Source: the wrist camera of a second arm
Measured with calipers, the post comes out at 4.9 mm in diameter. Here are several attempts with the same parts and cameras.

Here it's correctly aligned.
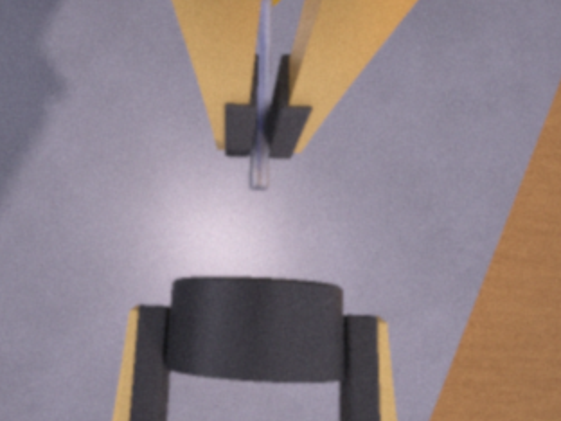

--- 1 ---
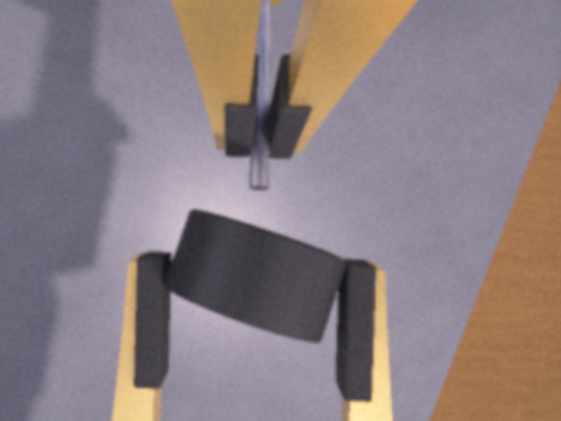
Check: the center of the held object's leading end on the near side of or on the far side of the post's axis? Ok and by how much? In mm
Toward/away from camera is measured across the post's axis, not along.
1.9 mm to the far side
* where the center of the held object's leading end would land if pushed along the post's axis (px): (267, 190)
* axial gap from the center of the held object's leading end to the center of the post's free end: 11.3 mm

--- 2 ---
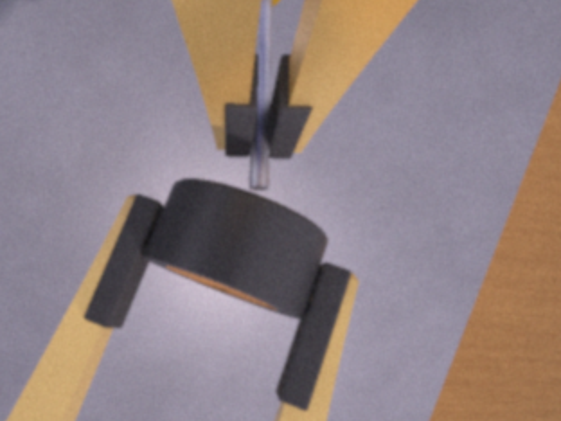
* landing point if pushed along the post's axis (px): (250, 187)
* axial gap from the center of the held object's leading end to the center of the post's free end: 6.3 mm

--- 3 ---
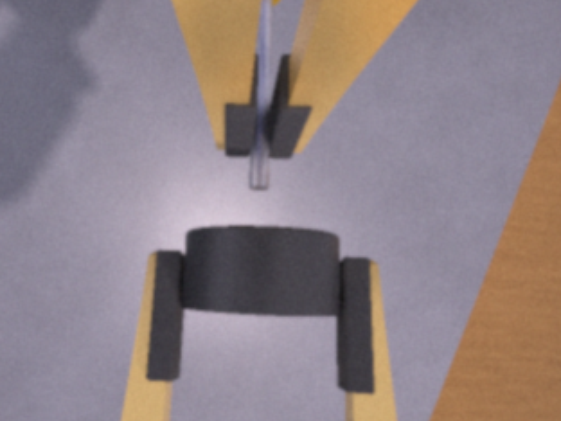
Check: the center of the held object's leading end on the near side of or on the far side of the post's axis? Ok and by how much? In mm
10.2 mm to the far side
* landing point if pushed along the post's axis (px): (262, 198)
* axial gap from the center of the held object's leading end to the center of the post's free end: 9.8 mm

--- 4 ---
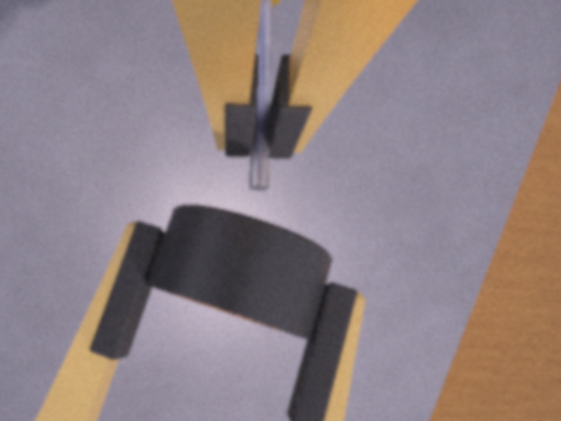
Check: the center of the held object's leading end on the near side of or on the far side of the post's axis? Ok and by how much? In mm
0.1 mm to the far side
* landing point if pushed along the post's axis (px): (253, 188)
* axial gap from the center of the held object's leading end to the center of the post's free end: 11.5 mm

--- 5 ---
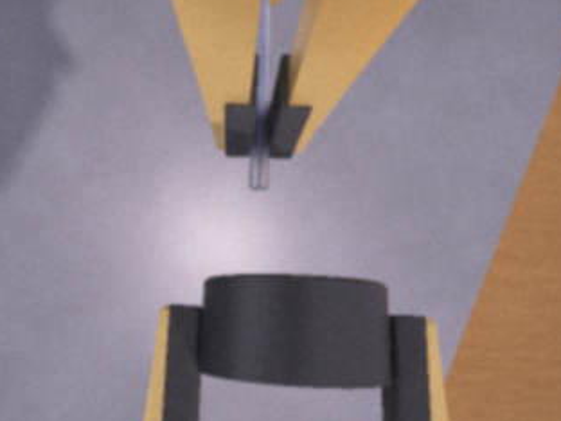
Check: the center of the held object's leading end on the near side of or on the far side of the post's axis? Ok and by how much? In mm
6.1 mm to the near side
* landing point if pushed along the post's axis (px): (293, 182)
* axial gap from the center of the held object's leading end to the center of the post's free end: 23.5 mm

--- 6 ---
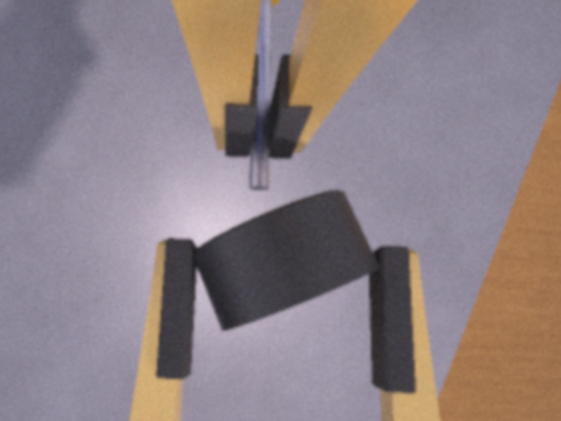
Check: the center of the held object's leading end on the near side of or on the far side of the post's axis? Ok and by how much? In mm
1.0 mm to the far side
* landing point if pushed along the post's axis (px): (267, 189)
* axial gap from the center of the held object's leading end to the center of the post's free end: 8.6 mm

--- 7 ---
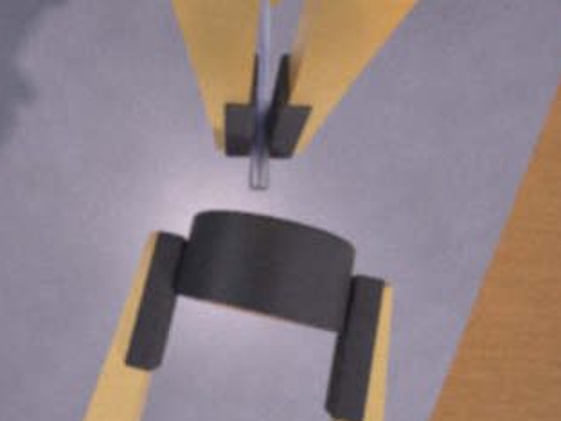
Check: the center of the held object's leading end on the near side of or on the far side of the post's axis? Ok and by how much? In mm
1.3 mm to the far side
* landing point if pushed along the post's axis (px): (273, 190)
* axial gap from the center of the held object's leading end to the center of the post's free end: 11.0 mm
